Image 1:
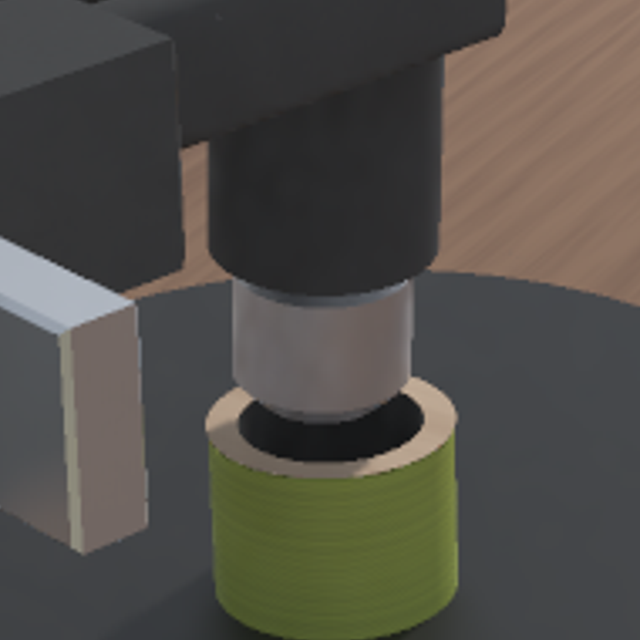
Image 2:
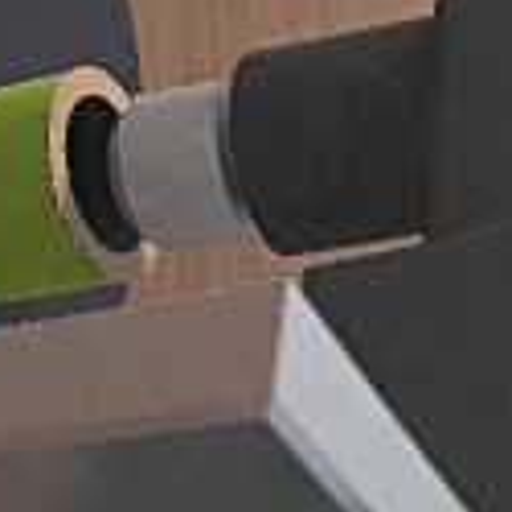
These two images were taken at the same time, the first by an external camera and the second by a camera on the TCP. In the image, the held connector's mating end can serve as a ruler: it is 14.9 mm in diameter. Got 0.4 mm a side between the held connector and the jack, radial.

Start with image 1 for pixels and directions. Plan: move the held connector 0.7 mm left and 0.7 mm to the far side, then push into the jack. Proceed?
No. That move goes the wrong way. Swing the held connector's tail end 3° left and 3° to the far side, pivoting on its tip. Shift the held connector 0.7 mm right and 0.7 mm to the far side. Then slide it straight in.
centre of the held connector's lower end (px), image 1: (321, 392)
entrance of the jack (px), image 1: (330, 420)
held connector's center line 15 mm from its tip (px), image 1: (323, 230)
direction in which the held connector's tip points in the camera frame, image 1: [-0.02, 0.93, 0.37]
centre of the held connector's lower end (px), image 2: (133, 176)
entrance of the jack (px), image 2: (107, 173)
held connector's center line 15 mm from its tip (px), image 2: (281, 152)
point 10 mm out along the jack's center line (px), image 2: (199, 153)
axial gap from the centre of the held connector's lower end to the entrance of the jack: 3.0 mm
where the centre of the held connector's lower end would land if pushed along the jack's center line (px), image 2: (106, 182)
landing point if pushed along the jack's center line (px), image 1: (322, 425)
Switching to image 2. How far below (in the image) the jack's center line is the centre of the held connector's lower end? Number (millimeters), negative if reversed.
0.7
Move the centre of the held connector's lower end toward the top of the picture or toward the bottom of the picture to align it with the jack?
up
